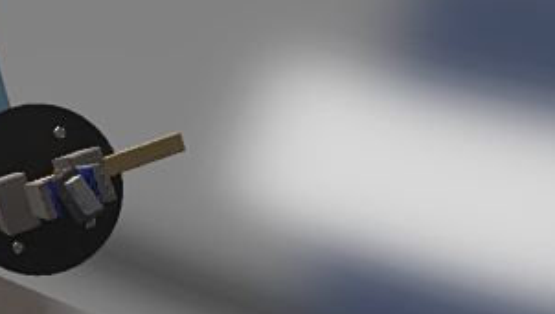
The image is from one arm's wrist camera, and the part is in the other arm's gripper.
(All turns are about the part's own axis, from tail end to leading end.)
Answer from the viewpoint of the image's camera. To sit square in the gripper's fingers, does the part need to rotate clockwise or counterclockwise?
Clockwise
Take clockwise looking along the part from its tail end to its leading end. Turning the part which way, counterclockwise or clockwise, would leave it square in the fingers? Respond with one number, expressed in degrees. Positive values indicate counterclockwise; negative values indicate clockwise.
17
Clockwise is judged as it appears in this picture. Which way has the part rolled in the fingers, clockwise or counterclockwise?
Counterclockwise
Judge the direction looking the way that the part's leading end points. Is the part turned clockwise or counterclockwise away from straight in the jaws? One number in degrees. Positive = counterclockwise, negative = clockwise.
-17
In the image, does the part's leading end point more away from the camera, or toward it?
Toward
